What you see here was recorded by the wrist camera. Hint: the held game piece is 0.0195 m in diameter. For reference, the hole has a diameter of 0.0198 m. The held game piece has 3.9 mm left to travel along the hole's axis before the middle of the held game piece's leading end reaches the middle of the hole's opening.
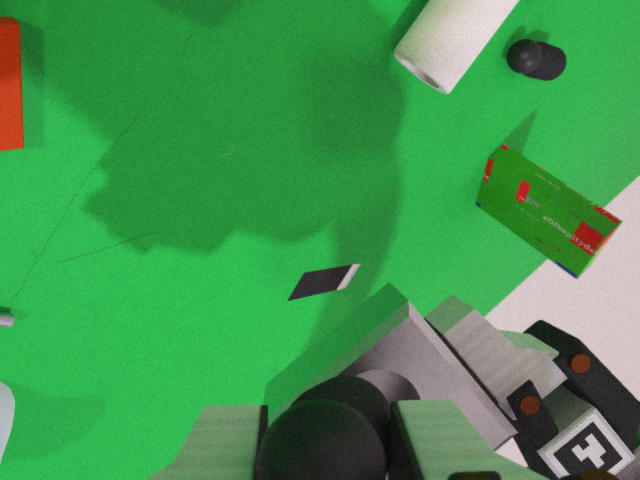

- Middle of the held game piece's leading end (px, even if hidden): (347, 422)
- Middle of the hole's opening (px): (378, 412)
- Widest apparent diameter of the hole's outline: 89 px
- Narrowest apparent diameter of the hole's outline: 85 px
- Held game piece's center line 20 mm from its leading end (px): (337, 438)
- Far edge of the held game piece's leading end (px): (359, 466)
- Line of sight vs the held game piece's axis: 9°
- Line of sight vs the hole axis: 25°
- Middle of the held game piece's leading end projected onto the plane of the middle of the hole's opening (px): (345, 414)

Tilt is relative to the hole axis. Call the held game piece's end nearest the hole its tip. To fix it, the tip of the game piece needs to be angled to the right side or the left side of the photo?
It needs to be angled to the left side.

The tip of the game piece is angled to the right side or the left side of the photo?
It is angled to the right side.

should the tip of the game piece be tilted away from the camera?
no

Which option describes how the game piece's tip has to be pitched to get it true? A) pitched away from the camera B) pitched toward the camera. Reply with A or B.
B
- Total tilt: 20°
